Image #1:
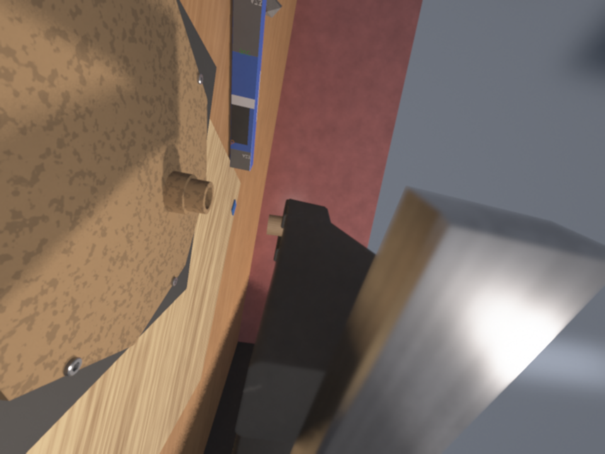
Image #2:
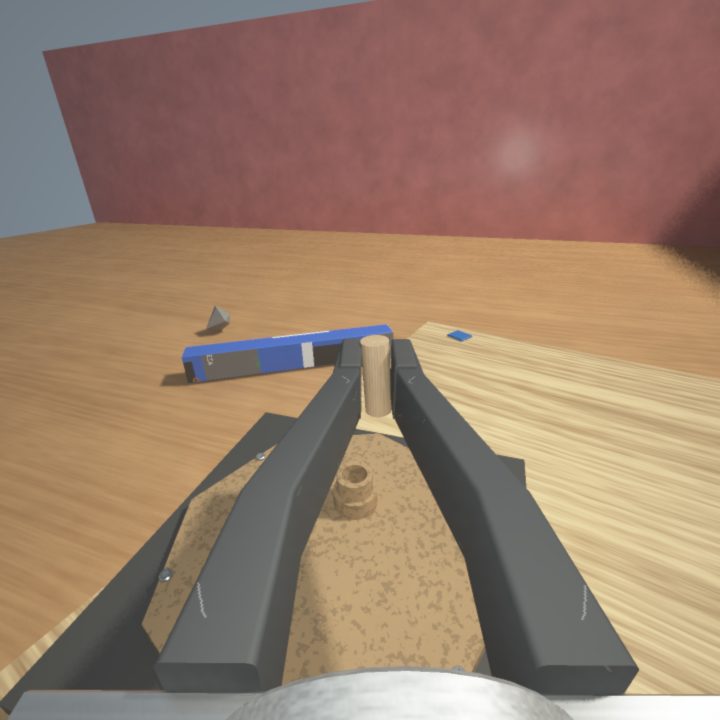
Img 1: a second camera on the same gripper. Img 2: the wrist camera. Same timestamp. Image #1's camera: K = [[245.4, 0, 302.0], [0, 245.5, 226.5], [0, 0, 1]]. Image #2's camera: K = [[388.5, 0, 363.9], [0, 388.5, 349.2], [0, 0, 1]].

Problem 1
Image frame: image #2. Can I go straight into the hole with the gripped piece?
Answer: No. Swing the gripped piece's back end 2 degrees right, pivoting on its tip. Move the gripped piece 12.0 mm left and 5.5 mm towards the camera. Then slide it straight in.
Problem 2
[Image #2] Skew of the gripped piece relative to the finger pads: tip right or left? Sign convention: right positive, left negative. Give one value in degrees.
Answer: 4
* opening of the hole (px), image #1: (208, 198)
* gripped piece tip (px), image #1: (268, 224)
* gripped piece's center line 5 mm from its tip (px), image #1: (276, 225)
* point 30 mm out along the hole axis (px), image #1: (264, 208)
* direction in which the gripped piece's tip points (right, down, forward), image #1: [-0.99, -0.13, -0.11]
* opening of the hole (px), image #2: (354, 473)
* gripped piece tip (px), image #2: (378, 409)
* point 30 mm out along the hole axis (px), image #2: (352, 423)
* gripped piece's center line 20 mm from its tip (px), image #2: (376, 370)
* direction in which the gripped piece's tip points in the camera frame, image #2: [0.06, 0.90, 0.42]
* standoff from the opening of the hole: 33.2 mm
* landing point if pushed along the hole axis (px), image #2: (378, 465)
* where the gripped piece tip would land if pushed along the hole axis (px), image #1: (211, 214)
